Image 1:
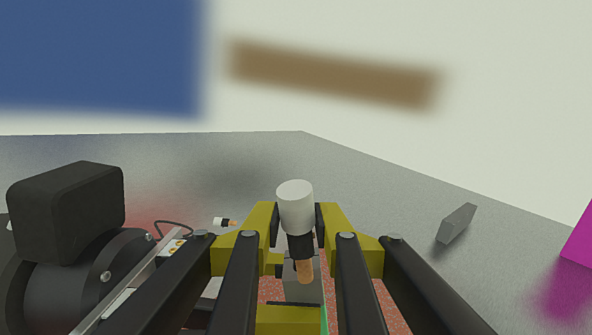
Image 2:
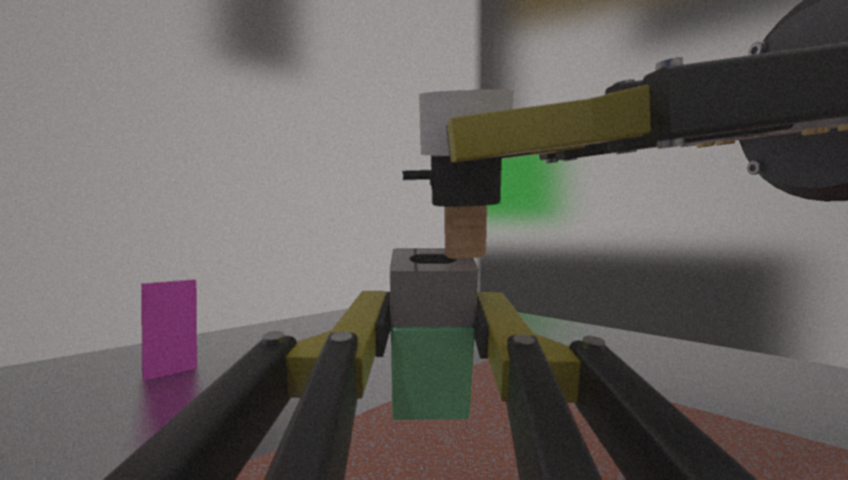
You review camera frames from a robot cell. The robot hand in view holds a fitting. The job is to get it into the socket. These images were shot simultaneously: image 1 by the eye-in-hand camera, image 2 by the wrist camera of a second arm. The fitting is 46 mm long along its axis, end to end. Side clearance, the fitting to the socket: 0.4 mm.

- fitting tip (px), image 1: (305, 275)
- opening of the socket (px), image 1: (301, 262)
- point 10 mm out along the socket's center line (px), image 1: (299, 247)
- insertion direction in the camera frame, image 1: [0.13, 0.94, 0.31]
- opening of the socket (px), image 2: (432, 258)
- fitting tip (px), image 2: (465, 254)
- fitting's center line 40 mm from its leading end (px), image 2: (466, 115)
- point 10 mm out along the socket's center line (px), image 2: (433, 226)
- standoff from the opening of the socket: 1 mm
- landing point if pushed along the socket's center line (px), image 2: (465, 256)
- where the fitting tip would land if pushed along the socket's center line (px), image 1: (305, 276)

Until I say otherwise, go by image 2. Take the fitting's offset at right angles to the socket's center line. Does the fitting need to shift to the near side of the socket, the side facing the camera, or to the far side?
near

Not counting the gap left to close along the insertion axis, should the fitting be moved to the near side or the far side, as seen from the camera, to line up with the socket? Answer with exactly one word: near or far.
near

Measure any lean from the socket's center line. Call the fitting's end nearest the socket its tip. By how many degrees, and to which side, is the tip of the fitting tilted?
2° to the right

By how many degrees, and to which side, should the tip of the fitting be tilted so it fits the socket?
2° to the left

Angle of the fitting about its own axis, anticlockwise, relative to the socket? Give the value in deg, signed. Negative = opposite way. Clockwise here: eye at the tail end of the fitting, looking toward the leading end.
2

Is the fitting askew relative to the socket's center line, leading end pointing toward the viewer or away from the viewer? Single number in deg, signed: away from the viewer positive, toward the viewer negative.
0

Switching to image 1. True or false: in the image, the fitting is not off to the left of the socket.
True

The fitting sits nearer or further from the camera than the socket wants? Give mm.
Nearer, 10 mm.

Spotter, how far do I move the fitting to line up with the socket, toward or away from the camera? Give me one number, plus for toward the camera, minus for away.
-10 mm
